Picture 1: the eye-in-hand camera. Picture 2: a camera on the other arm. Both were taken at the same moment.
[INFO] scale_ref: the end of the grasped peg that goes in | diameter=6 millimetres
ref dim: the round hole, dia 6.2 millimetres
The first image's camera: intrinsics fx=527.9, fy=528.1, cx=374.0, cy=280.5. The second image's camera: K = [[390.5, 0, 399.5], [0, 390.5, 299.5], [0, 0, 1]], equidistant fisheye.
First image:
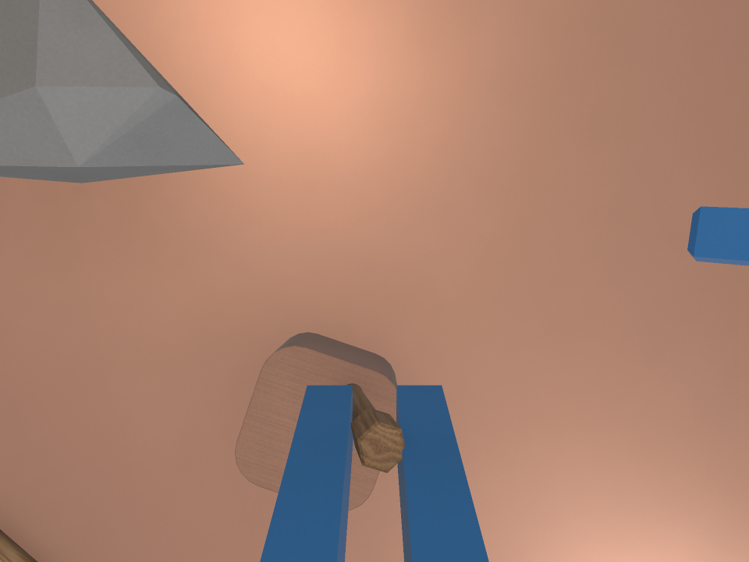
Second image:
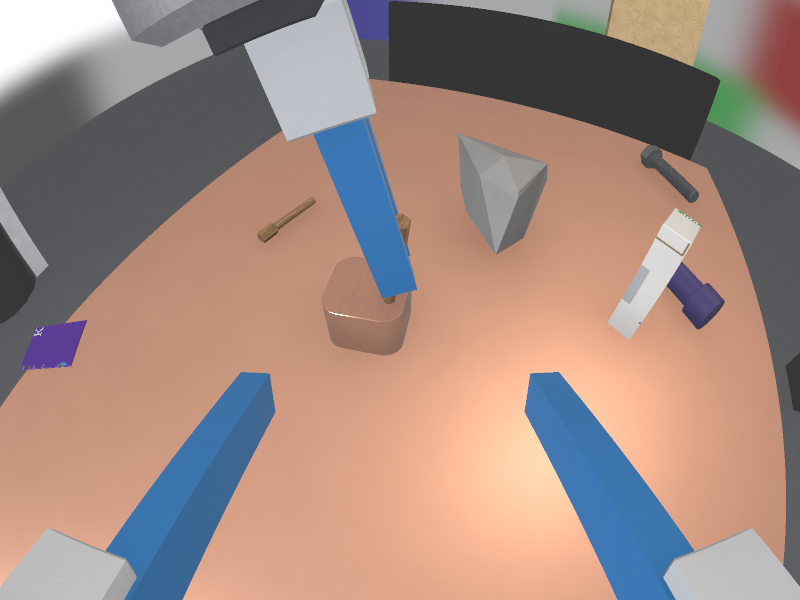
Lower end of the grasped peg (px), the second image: (389, 298)
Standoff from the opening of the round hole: 1 mm
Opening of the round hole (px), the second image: (389, 299)
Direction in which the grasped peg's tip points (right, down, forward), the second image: [-0.09, 0.54, 0.84]
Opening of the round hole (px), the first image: (352, 394)
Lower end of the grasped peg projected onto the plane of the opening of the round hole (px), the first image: (352, 394)
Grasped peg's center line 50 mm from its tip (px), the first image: (378, 440)
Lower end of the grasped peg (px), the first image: (351, 394)
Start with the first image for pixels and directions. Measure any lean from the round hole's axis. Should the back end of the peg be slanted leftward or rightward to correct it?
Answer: It should be slanted leftward.
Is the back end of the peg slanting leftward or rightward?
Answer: It slants rightward.
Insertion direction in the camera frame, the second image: [0.00, 0.65, 0.76]
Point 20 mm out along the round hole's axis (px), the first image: (348, 414)
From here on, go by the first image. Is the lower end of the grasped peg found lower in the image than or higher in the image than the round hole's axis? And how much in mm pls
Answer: 0 mm
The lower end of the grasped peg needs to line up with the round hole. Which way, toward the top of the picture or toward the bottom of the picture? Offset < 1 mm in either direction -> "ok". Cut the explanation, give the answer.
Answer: ok
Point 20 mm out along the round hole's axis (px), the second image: (388, 270)
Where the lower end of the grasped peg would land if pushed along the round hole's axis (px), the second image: (389, 299)
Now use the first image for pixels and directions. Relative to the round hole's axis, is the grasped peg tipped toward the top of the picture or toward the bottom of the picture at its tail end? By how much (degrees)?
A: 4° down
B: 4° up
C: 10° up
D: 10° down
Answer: B
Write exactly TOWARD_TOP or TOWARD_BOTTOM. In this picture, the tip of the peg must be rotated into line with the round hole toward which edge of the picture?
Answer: TOWARD_TOP
